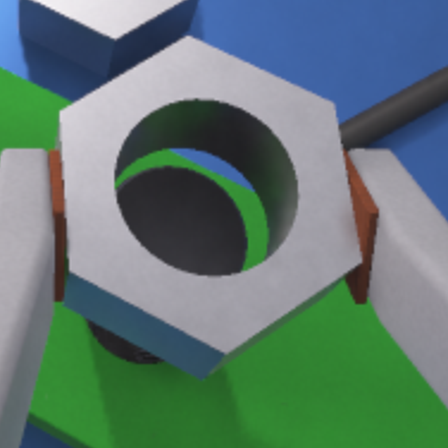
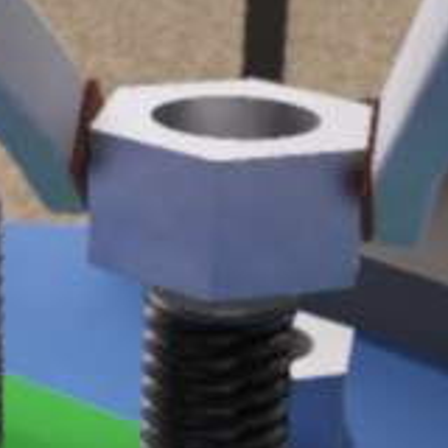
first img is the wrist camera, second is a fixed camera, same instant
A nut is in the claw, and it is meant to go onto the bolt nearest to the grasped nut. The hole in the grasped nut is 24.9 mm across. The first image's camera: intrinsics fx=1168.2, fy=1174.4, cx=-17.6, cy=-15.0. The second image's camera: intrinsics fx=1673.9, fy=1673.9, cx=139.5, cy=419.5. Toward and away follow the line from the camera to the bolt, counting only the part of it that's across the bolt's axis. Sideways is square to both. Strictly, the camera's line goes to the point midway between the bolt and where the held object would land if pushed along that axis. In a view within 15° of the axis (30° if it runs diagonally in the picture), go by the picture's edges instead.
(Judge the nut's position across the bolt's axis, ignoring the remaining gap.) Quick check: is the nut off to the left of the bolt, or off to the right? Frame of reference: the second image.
It's off to the right.
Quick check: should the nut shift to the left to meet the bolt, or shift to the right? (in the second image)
It should shift to the left.
